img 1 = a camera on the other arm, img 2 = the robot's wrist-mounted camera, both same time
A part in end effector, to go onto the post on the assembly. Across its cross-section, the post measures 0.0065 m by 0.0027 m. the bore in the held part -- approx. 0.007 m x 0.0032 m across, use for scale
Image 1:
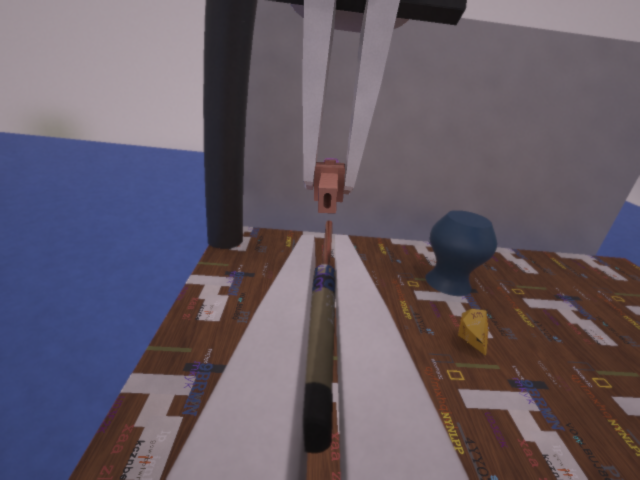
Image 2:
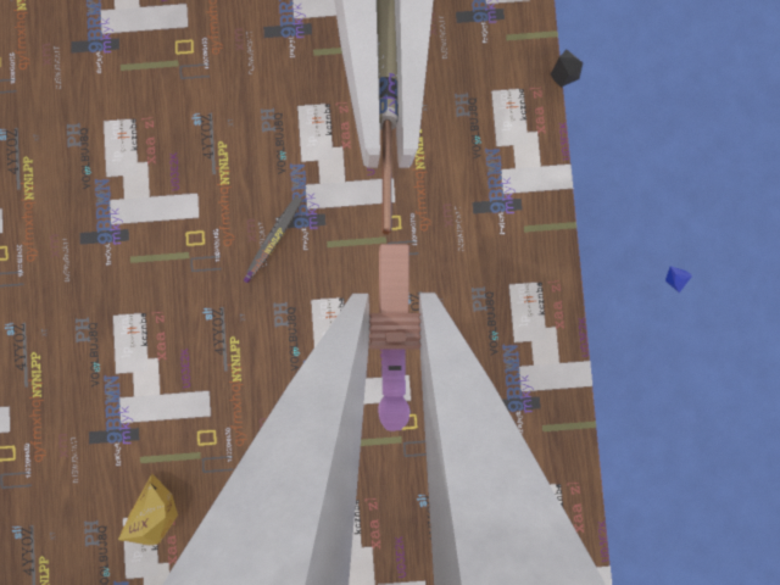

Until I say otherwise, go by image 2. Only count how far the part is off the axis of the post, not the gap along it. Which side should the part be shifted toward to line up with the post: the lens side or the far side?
the far side
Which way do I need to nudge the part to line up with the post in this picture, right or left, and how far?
Left, 2 mm
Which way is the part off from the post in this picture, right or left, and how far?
Right, 2 mm
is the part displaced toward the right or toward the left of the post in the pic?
toward the right
